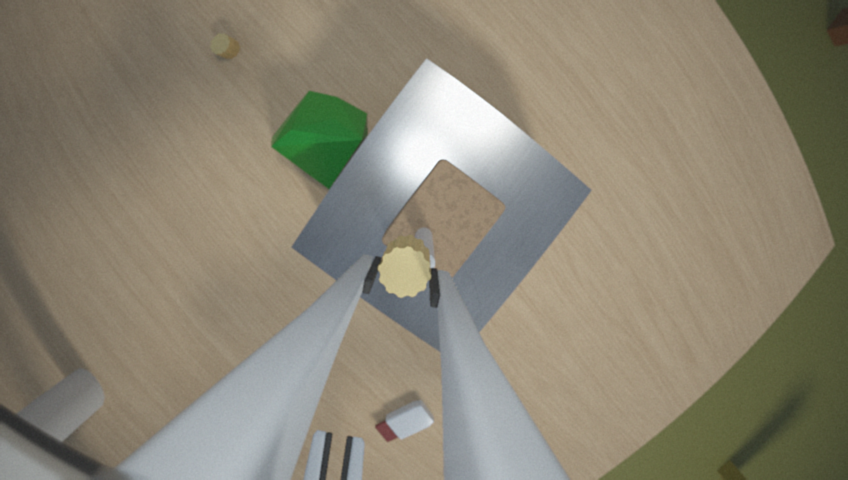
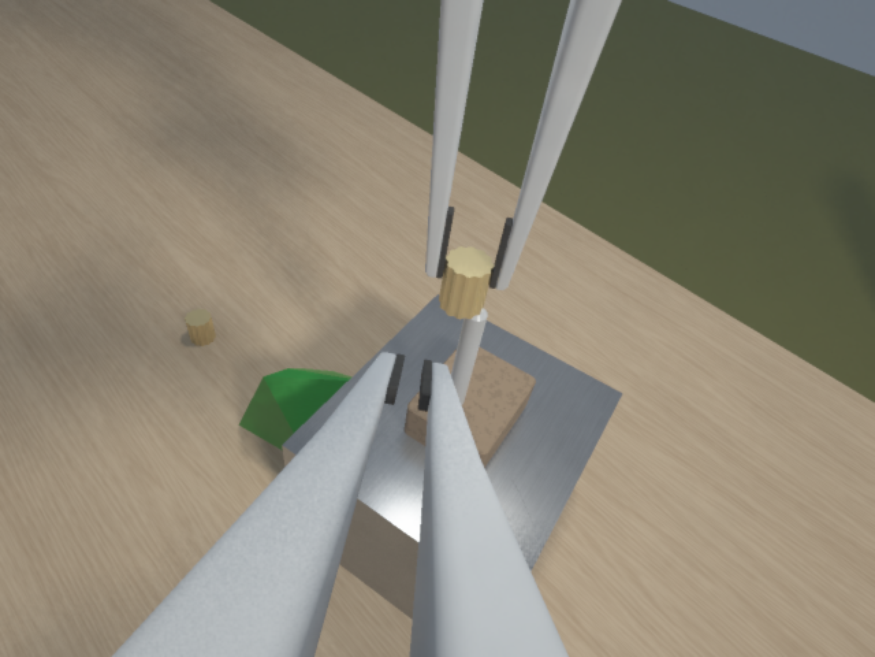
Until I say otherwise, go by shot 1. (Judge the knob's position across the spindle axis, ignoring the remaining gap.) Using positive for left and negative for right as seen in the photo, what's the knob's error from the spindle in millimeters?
+6 mm
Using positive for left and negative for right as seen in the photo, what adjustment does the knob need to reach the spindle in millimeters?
-6 mm
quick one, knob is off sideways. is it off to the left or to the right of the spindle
to the left
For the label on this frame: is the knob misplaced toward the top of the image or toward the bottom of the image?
Top
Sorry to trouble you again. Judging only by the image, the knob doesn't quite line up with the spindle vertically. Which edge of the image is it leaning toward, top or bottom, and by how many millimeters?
Top, 3 mm
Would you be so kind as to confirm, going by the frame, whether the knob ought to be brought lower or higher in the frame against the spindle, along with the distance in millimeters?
Lower, 3 mm
